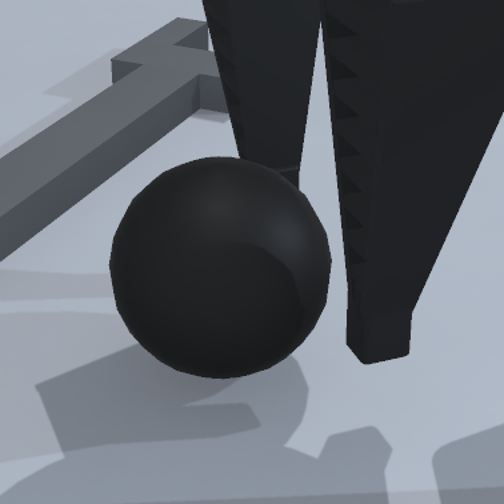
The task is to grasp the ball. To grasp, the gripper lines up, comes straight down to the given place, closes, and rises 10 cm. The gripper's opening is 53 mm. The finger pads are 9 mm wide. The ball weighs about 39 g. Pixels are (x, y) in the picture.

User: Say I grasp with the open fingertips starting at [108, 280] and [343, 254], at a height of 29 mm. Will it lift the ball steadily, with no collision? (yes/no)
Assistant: yes
